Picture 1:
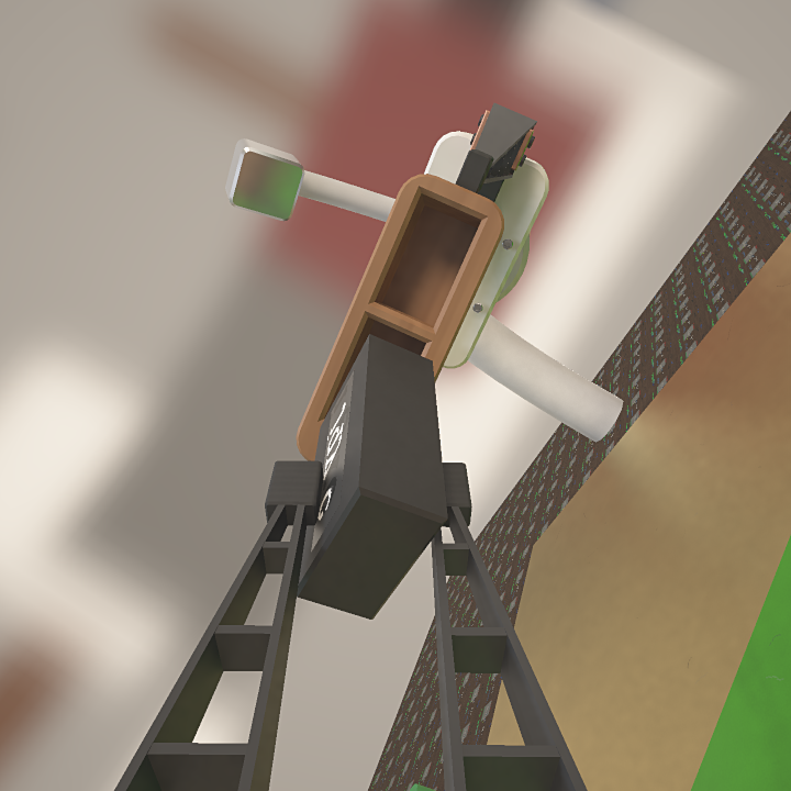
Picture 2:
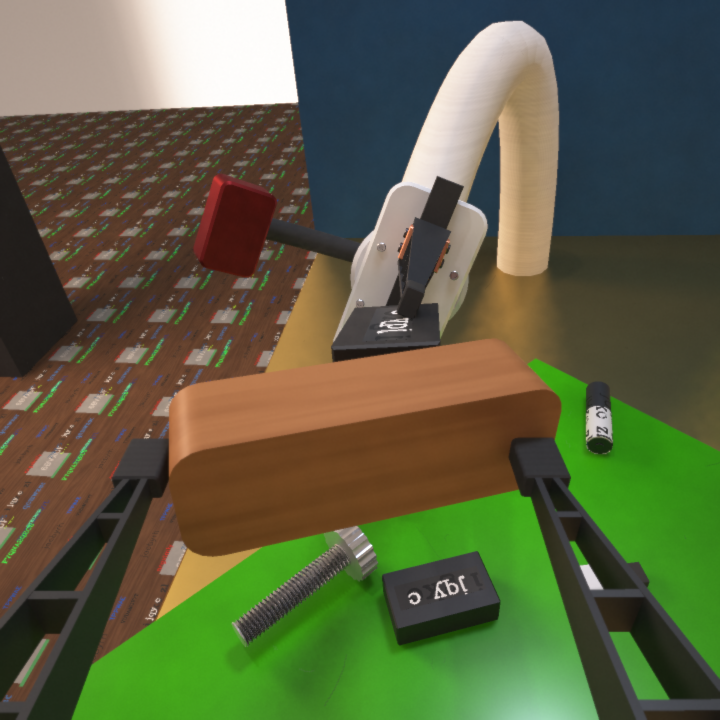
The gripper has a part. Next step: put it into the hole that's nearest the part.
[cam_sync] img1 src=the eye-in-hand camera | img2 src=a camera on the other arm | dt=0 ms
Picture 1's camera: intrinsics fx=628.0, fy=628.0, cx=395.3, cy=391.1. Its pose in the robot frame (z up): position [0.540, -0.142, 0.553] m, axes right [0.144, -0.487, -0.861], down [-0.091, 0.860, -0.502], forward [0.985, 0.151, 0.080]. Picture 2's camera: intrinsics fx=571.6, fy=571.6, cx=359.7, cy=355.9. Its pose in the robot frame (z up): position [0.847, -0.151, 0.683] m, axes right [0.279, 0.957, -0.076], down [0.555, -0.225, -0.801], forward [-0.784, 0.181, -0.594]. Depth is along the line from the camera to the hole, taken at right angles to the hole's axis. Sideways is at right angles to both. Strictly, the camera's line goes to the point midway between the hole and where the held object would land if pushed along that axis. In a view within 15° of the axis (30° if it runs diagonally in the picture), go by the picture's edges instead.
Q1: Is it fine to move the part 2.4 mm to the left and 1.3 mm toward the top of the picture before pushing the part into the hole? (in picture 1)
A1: Not yet. Swing the part's rear end 5° to the left and 27° toward the top of the picture, pivoting on its leading end. Twist it 3° anticlockwise, as seen from its rear end. Then make that move, and guide it straight in.

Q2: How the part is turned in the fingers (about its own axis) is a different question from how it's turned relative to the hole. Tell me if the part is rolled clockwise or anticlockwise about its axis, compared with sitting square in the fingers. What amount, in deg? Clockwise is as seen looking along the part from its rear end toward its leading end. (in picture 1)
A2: clockwise, 25°

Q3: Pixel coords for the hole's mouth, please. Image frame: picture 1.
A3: [373, 382]

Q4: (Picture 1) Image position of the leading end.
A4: [374, 393]

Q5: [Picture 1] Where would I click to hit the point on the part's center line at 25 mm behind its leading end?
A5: [371, 449]

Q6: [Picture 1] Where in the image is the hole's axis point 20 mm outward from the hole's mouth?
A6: [364, 389]

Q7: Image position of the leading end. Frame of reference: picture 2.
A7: [386, 373]

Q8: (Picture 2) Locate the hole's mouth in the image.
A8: [405, 397]

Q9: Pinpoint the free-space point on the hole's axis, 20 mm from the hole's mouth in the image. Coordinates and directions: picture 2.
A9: [383, 361]

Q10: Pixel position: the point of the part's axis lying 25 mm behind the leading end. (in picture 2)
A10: [392, 351]

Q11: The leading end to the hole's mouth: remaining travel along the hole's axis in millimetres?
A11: 17.2 mm

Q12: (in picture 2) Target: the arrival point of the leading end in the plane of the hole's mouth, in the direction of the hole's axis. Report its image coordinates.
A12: [405, 405]

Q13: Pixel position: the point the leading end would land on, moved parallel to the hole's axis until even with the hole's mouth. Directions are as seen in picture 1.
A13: [381, 386]
